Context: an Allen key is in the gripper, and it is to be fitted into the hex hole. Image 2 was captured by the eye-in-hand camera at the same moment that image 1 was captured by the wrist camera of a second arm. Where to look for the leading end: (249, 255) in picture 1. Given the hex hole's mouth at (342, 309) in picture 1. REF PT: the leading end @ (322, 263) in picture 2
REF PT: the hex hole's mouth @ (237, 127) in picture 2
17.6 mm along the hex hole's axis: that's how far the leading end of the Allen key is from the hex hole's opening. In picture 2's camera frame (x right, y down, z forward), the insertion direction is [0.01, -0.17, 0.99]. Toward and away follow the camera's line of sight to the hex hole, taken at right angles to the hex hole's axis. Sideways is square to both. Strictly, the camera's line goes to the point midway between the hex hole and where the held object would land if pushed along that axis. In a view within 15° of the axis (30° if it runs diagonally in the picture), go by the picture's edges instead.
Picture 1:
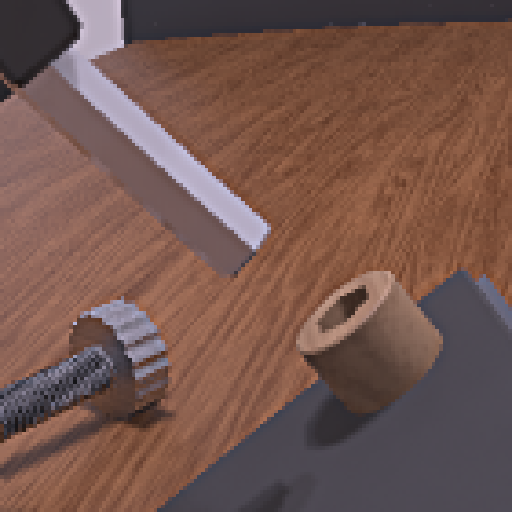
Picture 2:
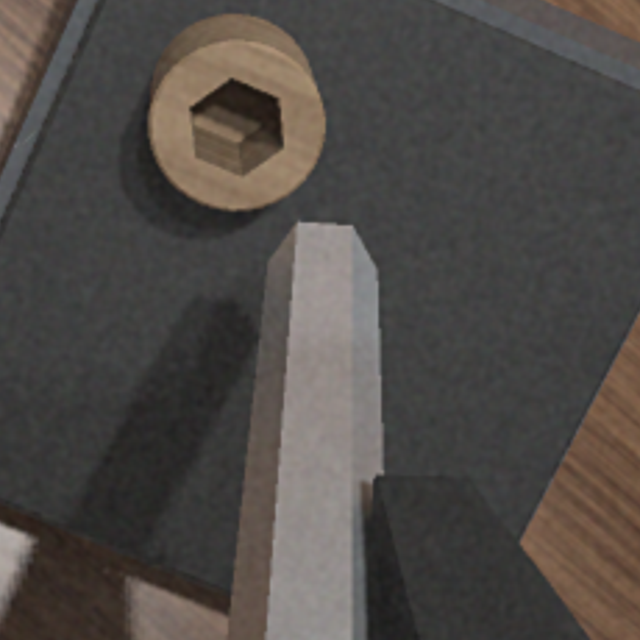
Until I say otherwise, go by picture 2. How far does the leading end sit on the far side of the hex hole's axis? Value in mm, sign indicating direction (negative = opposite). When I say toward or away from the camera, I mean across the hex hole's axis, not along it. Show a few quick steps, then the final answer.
Picture 2: leading end at (322, 263), hex hole at (237, 127)
Picture 1: leading end at (249, 255), hex hole at (342, 309)
Let g be the gap along the axis, d the offset away from picture 2's camera, and s the offset to the right in picture 2
s ≈ 5.5 mm
In picture 2 it looks 12.9 mm out along the axis: 0.29 g + 0.96 d - 0.06 s = 12.9
In picture 1 it looks 13.7 mm out along the axis: 0.94 g - 0.15 d - 0.29 s = 13.7
Solving: g = 17.6 mm, d = 8.5 mm
Answer: 8.5
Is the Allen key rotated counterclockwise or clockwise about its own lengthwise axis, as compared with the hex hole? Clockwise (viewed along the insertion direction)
Counterclockwise
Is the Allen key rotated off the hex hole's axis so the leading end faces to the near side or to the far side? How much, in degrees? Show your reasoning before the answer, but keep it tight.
If it were straight, the Allen key would be seen about 22° from end-on
It's seen about 29° from end-on
Its back end leans 29 - 22 = 7° to the far side, so its leading end points to the near side
Answer: 7° to the near side
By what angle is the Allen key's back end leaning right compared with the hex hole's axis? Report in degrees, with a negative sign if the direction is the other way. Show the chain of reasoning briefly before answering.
Leading end at (322, 263)
30 mm back along its center line: (314, 470)
If it were straight, that would be at (362, 423)
The difference has a component of 55.6 px left
At about 14.16 px/mm, that's 55.6 / 14.16 = 3.9 mm
Its back end leans asin(3.9 / 30) = 7° that way, so its leading end points right
Answer: -7
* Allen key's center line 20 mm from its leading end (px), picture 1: (137, 155)
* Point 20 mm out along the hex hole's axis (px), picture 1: (257, 206)
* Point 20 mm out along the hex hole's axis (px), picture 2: (245, 193)
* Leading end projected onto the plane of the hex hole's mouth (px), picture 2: (306, 197)
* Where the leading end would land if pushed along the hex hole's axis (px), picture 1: (328, 349)
